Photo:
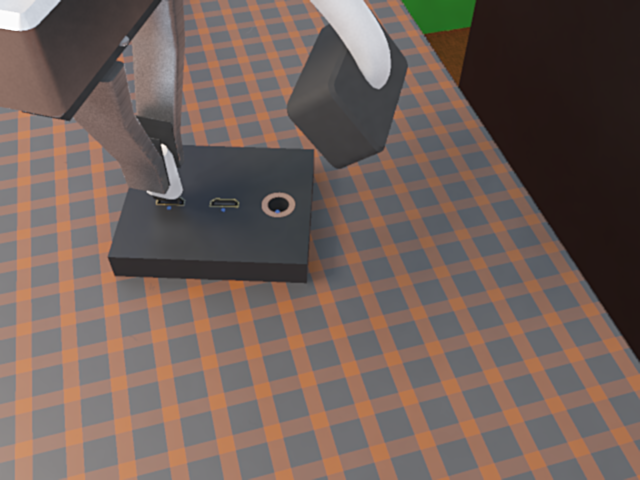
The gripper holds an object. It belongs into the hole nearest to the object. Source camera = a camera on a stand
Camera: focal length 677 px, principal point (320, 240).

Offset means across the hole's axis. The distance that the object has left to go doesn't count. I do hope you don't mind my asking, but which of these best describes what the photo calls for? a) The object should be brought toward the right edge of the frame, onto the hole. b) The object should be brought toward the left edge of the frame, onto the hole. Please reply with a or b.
a
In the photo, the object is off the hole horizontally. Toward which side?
The left side
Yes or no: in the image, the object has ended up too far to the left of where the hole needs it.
Yes
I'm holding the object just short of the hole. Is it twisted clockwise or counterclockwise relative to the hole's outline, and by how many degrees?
Clockwise, 12 degrees.
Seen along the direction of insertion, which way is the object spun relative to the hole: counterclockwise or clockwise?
It's spun clockwise.
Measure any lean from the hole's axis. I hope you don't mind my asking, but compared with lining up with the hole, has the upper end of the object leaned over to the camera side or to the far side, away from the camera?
Camera side
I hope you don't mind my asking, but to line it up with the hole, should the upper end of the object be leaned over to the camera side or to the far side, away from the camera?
Far side
